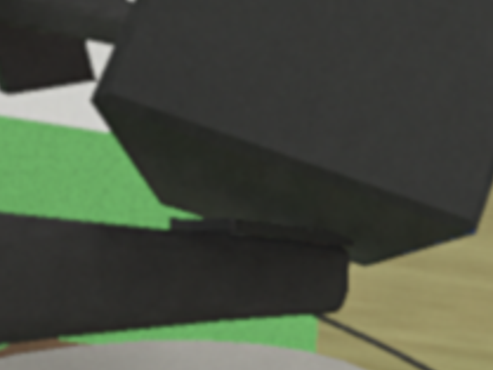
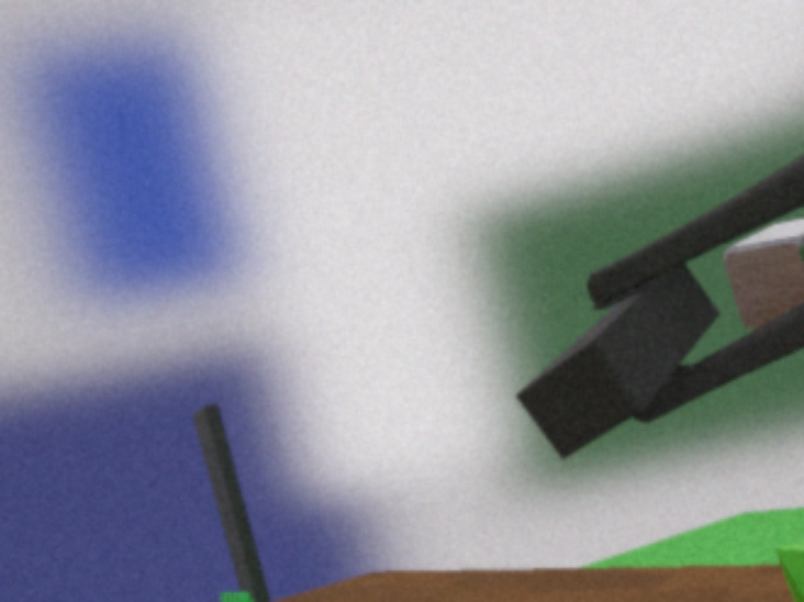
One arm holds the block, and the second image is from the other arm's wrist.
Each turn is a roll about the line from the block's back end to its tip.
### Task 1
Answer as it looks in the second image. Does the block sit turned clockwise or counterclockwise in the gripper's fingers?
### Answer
Counterclockwise

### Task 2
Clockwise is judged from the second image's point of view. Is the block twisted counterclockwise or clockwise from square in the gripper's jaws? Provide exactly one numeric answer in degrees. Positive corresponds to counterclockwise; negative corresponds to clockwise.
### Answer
+17

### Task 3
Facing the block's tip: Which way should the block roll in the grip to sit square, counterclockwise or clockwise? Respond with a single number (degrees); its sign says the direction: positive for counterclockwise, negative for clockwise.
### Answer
-17
